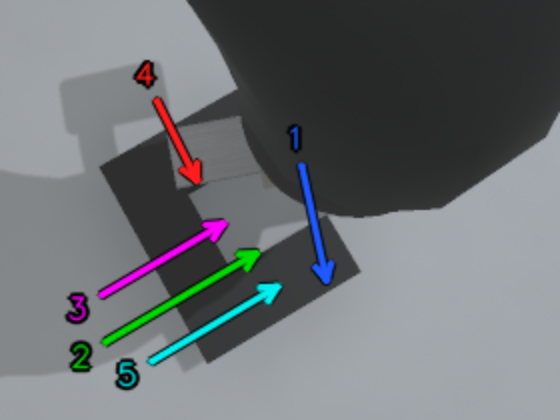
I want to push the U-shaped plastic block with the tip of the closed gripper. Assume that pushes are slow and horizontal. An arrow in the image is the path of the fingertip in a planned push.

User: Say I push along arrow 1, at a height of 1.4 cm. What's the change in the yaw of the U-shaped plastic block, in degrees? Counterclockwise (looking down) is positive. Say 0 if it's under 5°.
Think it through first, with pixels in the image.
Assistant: The push goes from [301, 165] to [326, 280].
In the image, it goes mostly down.
The center of mass is at [218, 225].
The push's line passes right of the center of mass.
Pushing down, right of the center of mass, turns it clockwise.
Answer: -29
